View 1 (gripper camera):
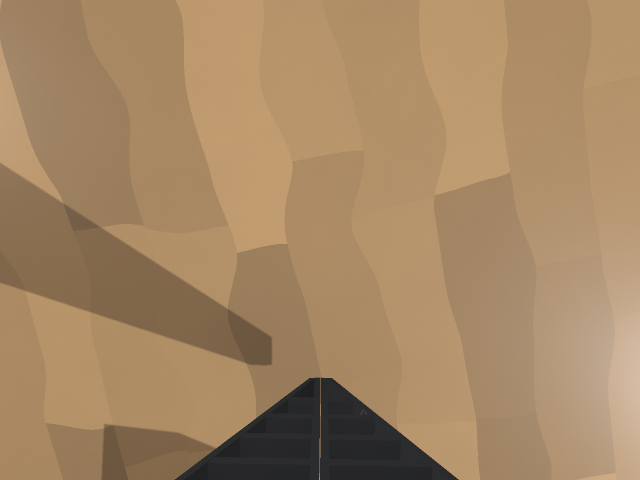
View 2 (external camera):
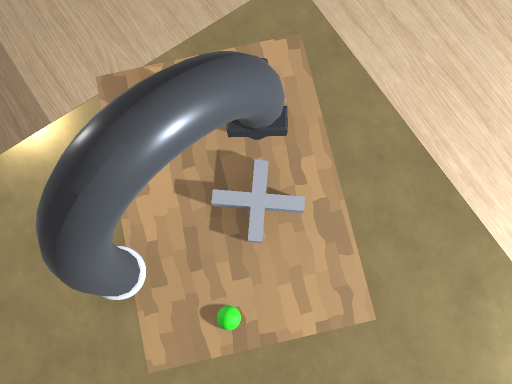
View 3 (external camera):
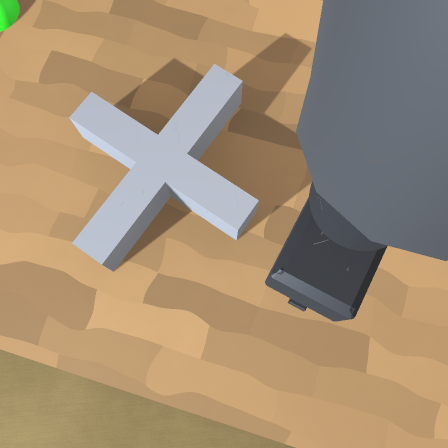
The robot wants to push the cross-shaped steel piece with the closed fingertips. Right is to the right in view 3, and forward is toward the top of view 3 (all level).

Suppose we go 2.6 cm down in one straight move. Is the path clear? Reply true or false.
false
